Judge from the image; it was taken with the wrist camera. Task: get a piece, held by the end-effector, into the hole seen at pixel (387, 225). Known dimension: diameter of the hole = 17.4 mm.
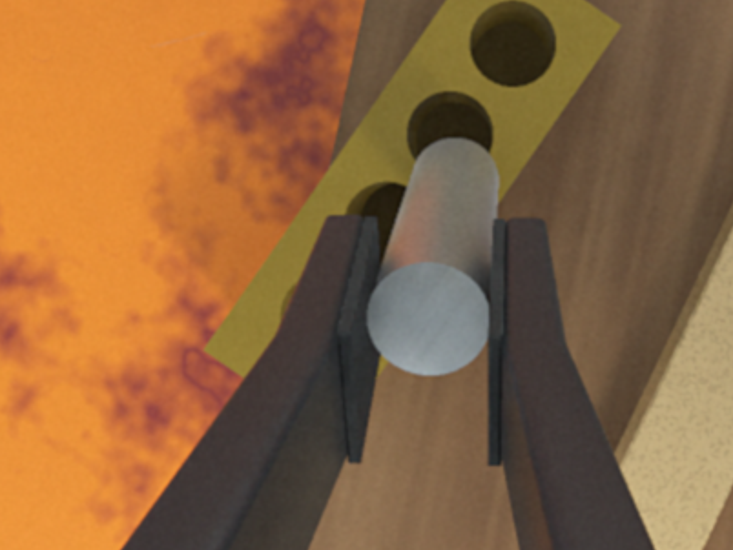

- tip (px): (455, 179)
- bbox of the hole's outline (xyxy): [343, 181, 430, 268]
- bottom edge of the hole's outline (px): (387, 268)
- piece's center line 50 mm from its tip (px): (436, 279)
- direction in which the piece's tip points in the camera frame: [0.02, -0.30, 0.95]
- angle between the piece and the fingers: 13 degrees
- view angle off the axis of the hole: 6 degrees
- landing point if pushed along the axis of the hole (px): (456, 180)
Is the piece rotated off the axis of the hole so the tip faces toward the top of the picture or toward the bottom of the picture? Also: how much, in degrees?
up, 18 degrees
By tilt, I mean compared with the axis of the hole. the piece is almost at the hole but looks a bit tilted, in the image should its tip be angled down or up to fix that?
its tip should be angled down.
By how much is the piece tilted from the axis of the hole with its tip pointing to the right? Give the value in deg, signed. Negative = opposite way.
2
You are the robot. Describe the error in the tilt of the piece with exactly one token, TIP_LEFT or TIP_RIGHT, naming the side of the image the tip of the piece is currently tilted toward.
TIP_RIGHT
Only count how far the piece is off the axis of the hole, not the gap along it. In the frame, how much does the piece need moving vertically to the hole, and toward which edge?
9.0 mm, toward the bottom edge
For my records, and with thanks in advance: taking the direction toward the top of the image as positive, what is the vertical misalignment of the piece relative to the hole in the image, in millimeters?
+9.0 mm
